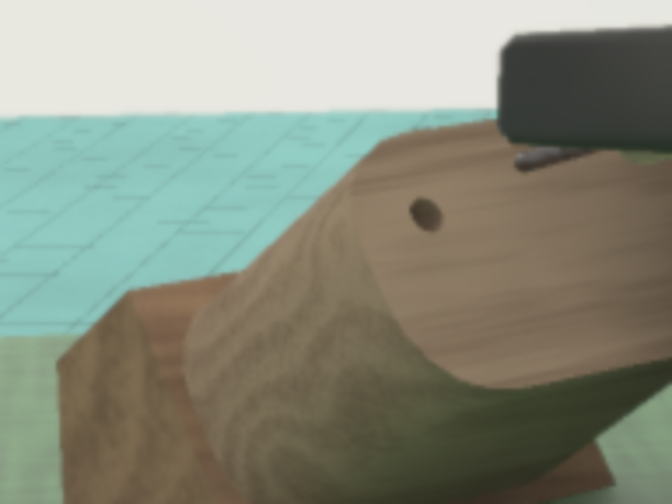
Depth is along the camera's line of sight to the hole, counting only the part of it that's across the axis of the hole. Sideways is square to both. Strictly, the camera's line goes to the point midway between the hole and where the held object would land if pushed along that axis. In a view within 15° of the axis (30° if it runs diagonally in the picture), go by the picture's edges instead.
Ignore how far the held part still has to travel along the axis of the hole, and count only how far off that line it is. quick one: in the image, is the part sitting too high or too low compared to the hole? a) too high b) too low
b
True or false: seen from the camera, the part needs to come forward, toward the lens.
True
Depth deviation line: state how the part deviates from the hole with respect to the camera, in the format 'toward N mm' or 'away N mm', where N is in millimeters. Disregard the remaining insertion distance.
away 2.6 mm
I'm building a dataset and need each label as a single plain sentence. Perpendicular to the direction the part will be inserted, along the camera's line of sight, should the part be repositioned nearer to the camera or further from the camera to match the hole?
It should be repositioned nearer to the camera.
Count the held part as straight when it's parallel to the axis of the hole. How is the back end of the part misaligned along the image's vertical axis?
Tilted down
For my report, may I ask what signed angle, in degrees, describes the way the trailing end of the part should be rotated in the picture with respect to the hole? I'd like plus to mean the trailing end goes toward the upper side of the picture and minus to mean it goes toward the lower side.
+8°
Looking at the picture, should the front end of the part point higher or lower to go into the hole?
lower
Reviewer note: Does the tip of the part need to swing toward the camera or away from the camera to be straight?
The tip needs to swing 28° toward the camera.
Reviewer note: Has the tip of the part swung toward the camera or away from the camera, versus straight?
The tip has swung 28° away from the camera.
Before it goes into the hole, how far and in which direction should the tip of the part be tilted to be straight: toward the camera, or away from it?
28° toward the camera
